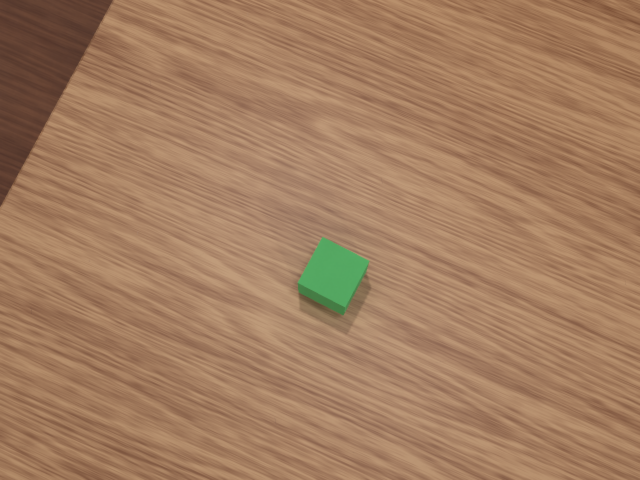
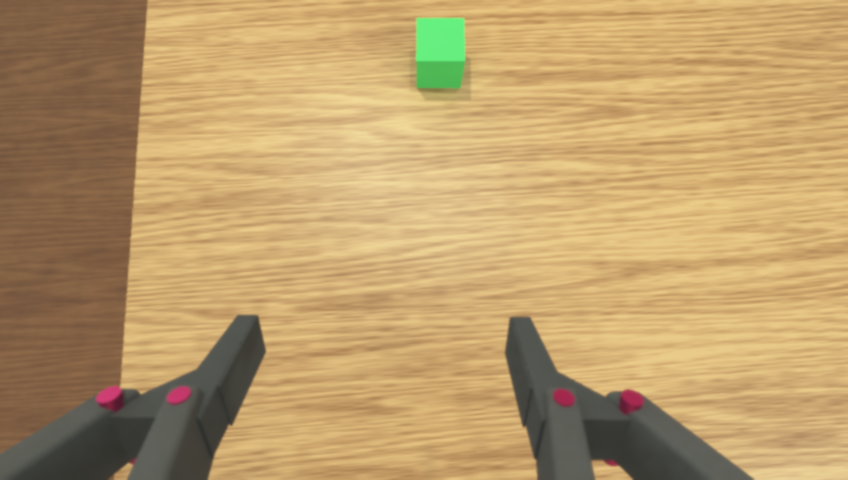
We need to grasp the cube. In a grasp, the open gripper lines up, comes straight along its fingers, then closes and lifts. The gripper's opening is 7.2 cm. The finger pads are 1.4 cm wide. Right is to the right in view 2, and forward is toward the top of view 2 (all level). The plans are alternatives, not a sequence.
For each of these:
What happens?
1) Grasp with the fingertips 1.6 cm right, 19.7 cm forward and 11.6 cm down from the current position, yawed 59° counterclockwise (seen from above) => The fingers miss it, and close on air.
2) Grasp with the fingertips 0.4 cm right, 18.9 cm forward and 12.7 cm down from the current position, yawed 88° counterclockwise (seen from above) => It's held firmly, and lifts cleanly.
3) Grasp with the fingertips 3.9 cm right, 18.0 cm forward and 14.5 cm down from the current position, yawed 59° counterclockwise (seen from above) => A finger catches its edge, and pushes it aside.
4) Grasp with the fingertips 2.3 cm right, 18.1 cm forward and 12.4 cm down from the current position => It's held firmly, and lifts cleanly.
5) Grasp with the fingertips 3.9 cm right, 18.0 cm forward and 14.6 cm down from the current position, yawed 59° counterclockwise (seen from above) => It slips out as the fingers close.
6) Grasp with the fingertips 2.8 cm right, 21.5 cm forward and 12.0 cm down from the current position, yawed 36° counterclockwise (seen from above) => It slips out as the fingers close.
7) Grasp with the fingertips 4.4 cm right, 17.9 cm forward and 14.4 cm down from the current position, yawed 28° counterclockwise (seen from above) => It slips out as the fingers close.
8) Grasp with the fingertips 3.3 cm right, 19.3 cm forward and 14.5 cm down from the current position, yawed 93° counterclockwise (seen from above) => It's held firmly, and lifts cleanly.
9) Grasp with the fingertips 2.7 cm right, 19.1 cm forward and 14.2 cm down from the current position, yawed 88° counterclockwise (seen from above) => It's held firmly, and lifts cleanly.
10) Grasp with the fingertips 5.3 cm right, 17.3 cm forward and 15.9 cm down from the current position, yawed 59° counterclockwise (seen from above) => A finger hits the table on the way in.
